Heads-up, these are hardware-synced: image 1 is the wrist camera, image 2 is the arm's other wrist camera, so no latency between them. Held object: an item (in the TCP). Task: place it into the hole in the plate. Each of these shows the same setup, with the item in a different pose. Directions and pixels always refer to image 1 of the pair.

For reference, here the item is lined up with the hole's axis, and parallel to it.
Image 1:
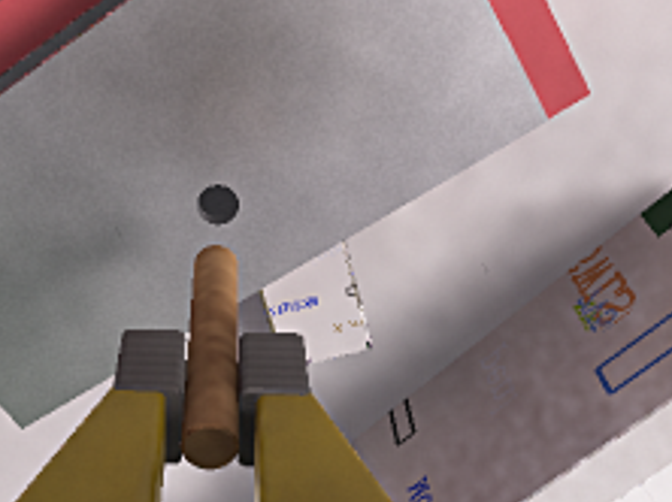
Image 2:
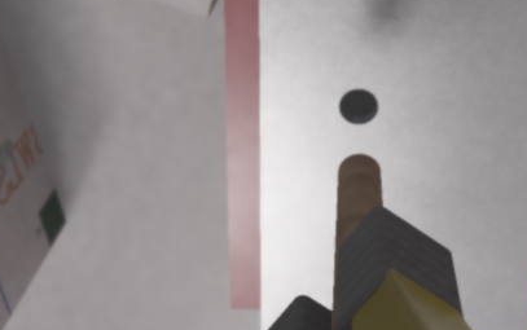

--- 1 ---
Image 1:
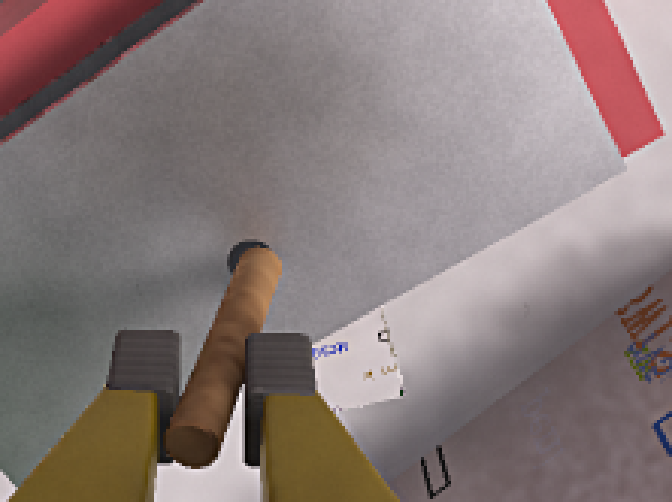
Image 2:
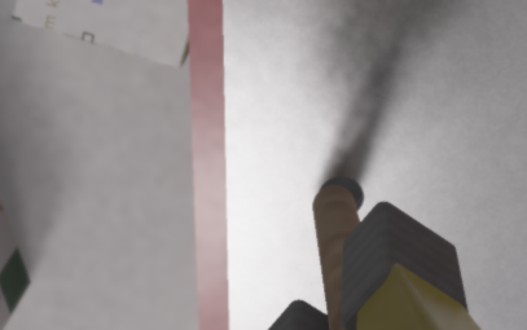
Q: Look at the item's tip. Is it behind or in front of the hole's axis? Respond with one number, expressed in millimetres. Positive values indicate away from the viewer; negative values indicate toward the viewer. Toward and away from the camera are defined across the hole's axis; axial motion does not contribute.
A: 1
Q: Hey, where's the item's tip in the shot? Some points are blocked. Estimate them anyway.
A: (260, 266)
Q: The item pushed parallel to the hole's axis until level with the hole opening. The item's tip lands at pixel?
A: (260, 264)
